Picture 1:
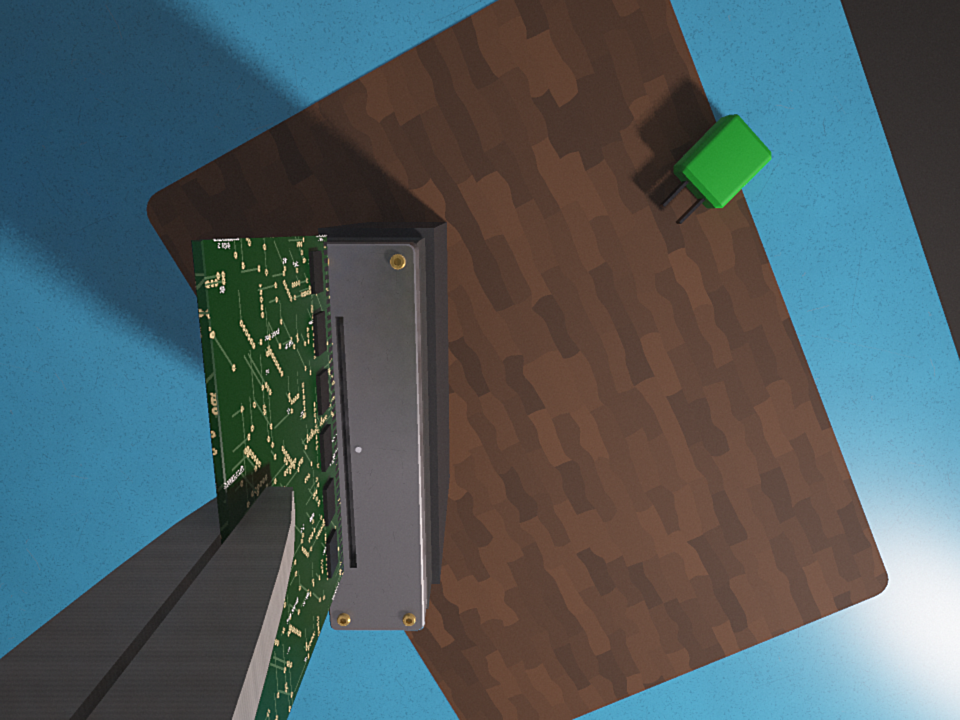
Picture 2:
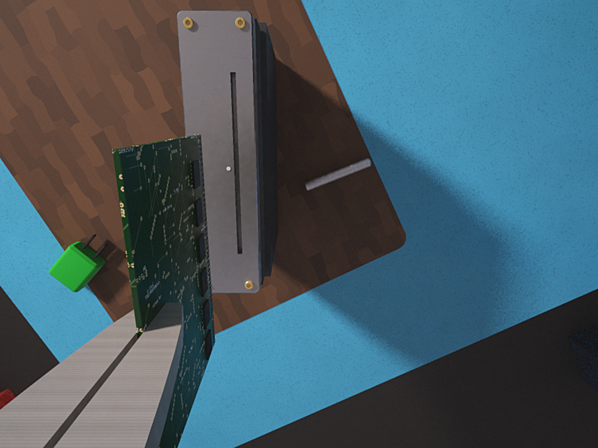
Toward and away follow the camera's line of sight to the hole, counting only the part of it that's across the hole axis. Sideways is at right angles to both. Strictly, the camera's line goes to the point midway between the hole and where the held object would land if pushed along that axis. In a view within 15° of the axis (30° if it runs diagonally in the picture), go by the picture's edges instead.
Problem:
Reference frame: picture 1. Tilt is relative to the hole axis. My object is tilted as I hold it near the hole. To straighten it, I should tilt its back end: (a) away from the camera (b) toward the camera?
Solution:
a
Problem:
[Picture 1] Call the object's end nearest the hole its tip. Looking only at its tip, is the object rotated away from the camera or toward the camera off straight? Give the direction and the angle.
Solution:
Away from the camera, 1.6°
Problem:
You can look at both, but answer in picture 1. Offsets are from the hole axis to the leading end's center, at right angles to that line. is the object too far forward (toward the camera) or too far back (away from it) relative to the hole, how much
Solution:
too far forward, 27.6 mm
